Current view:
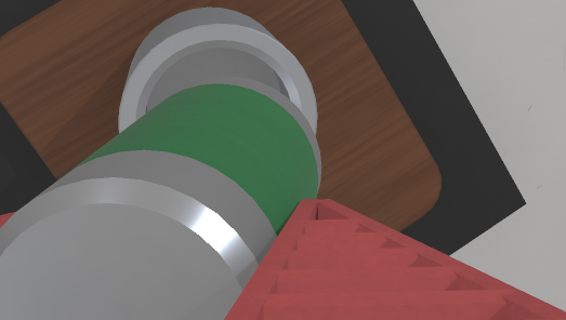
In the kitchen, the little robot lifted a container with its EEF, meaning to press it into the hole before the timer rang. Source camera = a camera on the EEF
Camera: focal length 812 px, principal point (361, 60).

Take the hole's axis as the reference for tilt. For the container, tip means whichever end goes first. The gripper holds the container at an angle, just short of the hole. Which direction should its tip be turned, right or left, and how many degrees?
Left, 15 degrees
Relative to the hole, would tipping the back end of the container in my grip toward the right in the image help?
Yes
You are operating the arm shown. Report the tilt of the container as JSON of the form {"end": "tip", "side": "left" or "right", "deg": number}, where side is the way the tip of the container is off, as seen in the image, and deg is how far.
{"end": "tip", "side": "right", "deg": 15}
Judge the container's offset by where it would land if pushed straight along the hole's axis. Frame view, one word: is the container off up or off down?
up
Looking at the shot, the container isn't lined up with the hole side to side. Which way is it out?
Left
